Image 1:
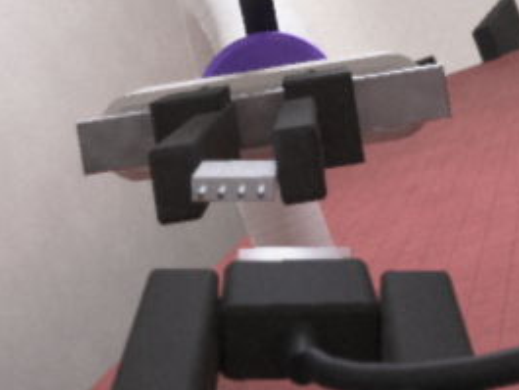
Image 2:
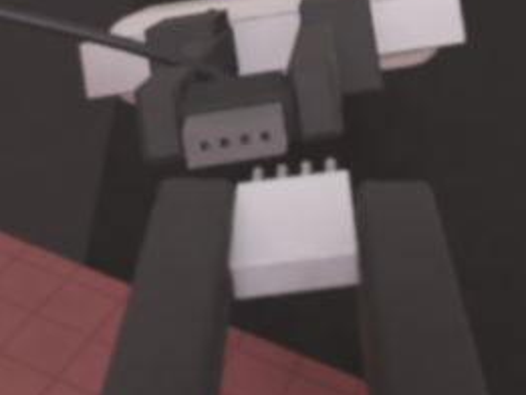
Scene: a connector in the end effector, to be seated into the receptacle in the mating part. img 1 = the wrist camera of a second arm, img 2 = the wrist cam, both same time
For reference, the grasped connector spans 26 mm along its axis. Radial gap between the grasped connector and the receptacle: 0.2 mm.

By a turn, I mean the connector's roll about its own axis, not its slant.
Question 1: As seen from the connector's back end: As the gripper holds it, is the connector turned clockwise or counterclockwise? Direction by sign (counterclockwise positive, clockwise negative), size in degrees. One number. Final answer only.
+8.3
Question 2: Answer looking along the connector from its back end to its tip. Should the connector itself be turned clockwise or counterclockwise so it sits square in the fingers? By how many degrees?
8.3° clockwise
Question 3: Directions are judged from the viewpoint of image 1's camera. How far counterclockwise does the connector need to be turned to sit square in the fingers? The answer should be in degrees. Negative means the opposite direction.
+8.3
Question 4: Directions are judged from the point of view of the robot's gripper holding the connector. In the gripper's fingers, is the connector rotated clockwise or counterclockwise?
Counterclockwise
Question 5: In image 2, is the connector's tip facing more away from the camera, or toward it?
Away
